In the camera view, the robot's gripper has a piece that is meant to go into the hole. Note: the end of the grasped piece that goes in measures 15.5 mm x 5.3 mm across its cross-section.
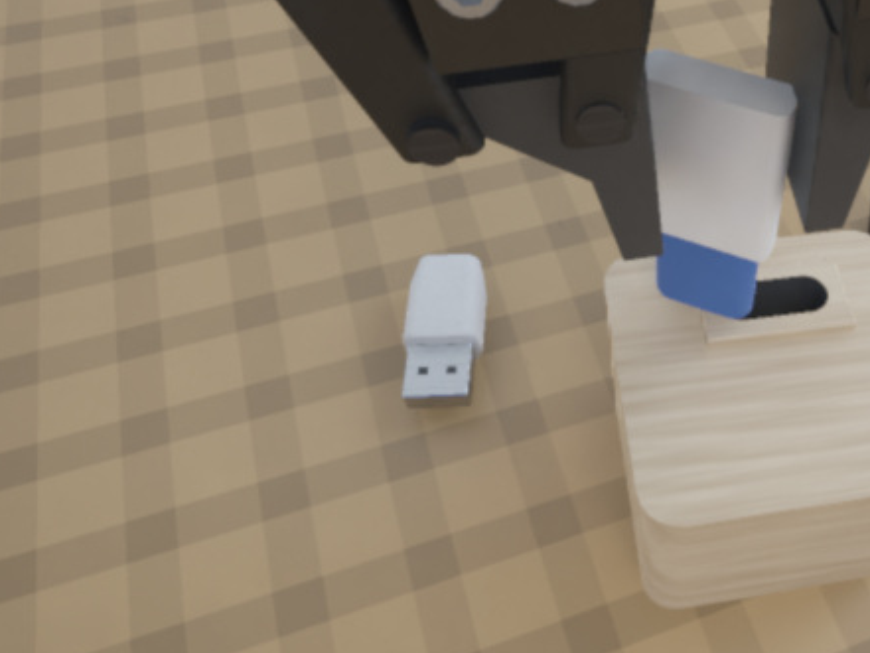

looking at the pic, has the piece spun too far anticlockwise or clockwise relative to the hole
clockwise
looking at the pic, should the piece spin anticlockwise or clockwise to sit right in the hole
anticlockwise
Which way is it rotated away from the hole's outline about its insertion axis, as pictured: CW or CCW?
CW
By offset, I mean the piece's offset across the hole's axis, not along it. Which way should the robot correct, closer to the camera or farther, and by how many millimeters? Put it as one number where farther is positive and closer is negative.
+2.0 mm
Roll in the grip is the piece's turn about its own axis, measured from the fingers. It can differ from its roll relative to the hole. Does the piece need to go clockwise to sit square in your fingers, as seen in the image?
No
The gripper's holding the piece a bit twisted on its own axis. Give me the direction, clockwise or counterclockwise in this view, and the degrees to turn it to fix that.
Counterclockwise, 31°
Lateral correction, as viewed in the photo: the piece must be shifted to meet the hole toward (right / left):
Right
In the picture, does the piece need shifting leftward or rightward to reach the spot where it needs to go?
It needs shifting rightward.
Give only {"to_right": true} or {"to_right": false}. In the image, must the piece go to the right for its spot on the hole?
{"to_right": true}
